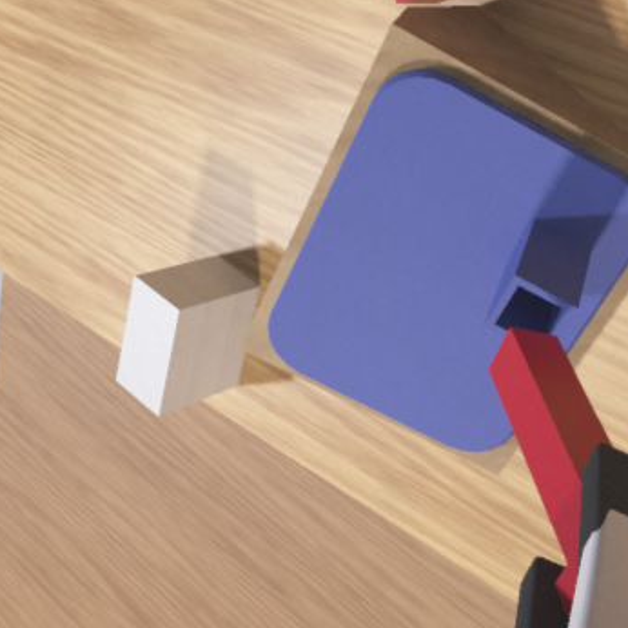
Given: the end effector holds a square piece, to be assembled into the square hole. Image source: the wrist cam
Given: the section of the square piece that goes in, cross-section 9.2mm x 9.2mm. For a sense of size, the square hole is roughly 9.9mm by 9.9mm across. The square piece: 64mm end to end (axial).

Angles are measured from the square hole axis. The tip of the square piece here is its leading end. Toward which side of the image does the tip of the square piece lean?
Left
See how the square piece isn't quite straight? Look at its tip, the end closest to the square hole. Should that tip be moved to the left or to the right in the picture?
Right
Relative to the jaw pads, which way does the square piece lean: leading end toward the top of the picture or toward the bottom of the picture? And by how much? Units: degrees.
6° up
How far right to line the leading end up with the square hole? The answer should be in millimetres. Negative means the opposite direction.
-0.3
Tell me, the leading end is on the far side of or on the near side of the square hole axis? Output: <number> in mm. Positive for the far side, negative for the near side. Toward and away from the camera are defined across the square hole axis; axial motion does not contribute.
0.1
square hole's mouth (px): x=530, y=317
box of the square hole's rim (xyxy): [494, 285, 567, 348]
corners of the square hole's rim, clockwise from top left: x=518, y=285, x=567, y=310, x=541, y=348, x=494, y=324
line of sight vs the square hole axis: 35°
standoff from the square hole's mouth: 10.2 mm
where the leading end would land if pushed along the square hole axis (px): x=531, y=318
